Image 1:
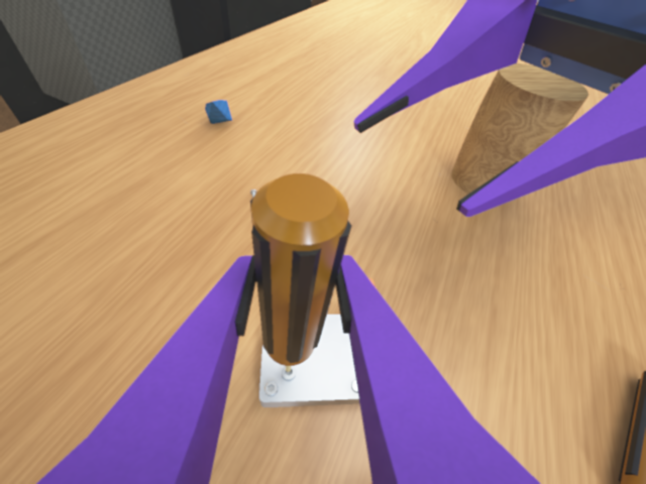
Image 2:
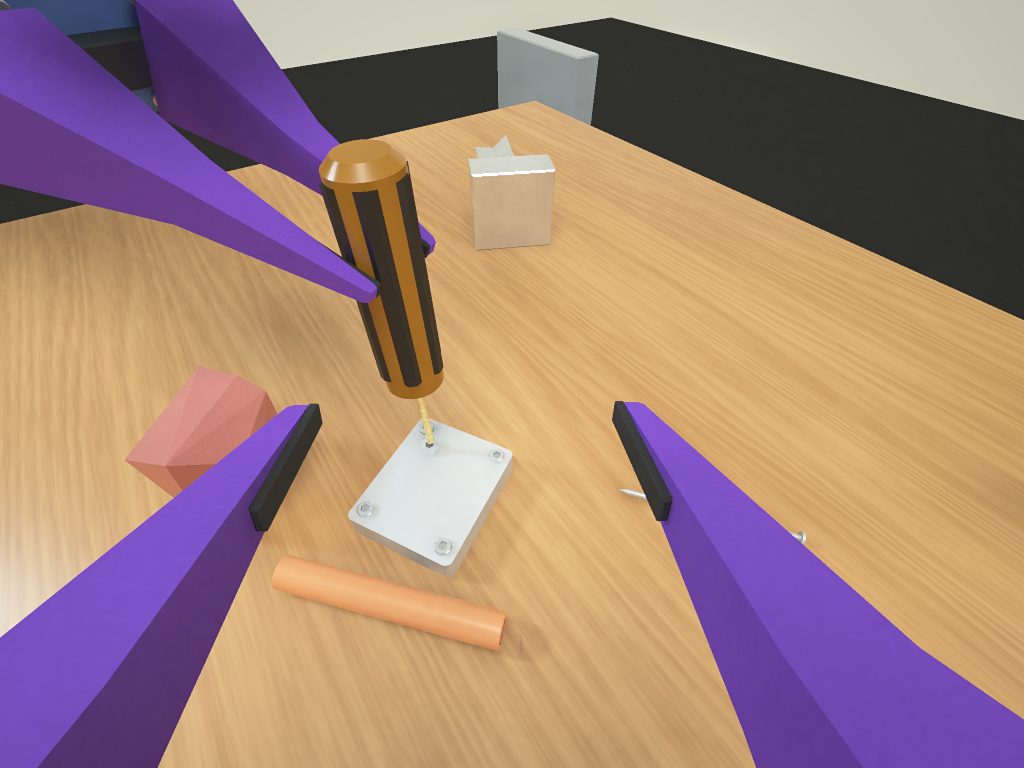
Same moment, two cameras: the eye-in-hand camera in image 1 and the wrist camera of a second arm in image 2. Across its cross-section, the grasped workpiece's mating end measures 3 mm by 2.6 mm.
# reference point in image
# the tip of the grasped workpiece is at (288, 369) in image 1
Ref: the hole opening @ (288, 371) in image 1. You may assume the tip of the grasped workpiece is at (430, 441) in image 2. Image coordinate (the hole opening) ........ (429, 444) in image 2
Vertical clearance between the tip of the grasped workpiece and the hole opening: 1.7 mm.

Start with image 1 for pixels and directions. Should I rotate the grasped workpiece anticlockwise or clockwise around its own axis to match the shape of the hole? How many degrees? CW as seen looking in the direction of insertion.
Can't tell exactly from this view: somewhere between 21 degrees clockwise and 14 degrees anticlockwise. I'd look again from closer, or from another side.
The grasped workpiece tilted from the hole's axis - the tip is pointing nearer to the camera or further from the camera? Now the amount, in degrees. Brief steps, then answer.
Tip at (288, 369)
50 mm back along its center line: (291, 326)
If it were straight, that would be at (290, 324)
The difference has a component of 2.6 px nearer to the camera
At about 2.61 px/mm, that's 2.6 / 2.61 = 1.0 mm
Its top leans asin(1.0 / 50) = 1° that way, so its tip points further from the camera
Answer: Further, 1 degree
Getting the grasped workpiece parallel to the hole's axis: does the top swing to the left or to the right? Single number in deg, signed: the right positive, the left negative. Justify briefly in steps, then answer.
Tip at (288, 369)
50 mm back along its center line: (291, 326)
If it were straight, that would be at (290, 324)
The difference has a component of 1.4 px to the right
At about 2.78 px/mm, that's 1.4 / 2.78 = 0.5 mm
Its top leans asin(0.5 / 50) = 1° that way, so its tip points to the left
Answer: -1
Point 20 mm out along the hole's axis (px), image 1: (289, 357)
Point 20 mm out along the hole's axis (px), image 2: (422, 413)
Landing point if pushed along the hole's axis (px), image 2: (431, 443)
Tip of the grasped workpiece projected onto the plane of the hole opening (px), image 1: (288, 370)
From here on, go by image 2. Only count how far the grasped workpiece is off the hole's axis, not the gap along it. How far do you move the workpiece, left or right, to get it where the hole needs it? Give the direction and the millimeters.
0.8 mm left
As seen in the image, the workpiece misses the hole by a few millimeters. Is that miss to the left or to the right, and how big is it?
To the right, 0.8 mm
